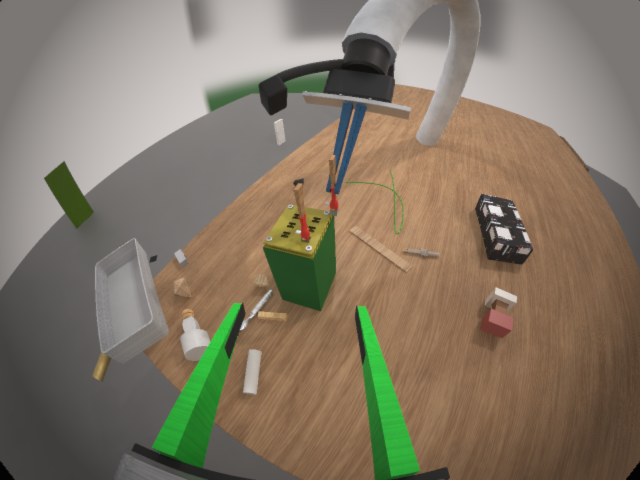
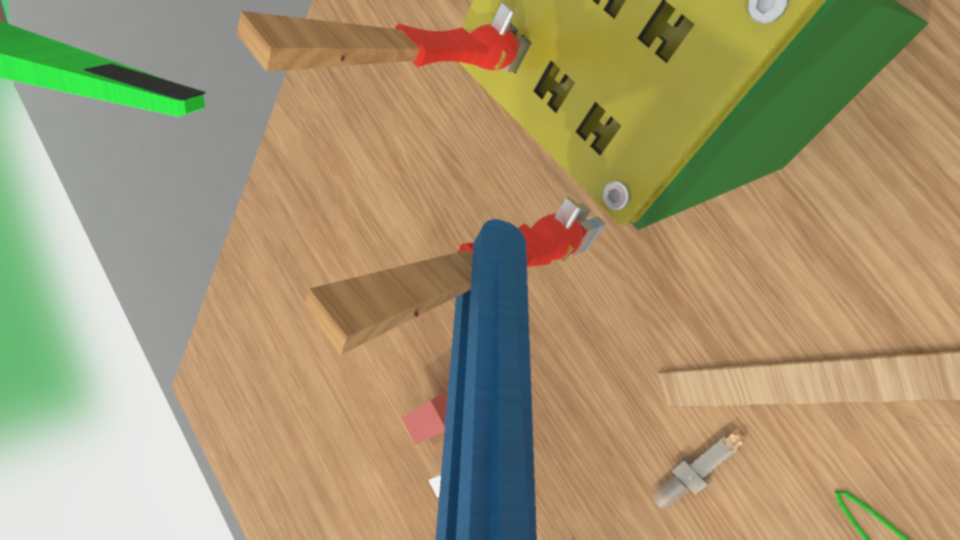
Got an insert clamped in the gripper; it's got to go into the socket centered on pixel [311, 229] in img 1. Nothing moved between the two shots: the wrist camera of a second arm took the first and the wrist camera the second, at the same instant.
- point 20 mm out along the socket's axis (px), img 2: (498, 89)
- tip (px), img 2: (587, 225)

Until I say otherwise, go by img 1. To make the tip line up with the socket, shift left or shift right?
left

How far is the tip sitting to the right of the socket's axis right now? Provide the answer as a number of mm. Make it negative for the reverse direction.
27.3
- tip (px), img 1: (334, 213)
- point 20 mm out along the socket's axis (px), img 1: (309, 215)
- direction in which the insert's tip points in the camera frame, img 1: [0.07, 0.71, 0.70]

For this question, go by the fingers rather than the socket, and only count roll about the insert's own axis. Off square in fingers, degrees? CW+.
-5°

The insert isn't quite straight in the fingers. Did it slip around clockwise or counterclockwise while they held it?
It slipped around counterclockwise, 5 degrees.
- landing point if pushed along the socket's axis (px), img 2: (593, 223)

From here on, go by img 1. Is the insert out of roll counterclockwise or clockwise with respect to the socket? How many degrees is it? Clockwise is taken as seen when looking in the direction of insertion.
5° counterclockwise

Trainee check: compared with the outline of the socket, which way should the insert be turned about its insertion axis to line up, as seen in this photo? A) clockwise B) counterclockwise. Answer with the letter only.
A
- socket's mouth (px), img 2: (553, 87)
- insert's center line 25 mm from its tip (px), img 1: (333, 196)
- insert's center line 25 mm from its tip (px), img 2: (521, 249)
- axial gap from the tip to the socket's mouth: 2.7 mm
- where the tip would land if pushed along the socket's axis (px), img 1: (334, 215)

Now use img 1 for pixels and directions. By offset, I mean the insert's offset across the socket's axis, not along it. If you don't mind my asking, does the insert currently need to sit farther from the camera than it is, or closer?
closer

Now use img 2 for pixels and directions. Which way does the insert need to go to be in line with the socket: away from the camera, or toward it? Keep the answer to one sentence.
It needs to go away from the camera.

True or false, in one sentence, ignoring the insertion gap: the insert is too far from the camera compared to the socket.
False, it is not too far from the camera.
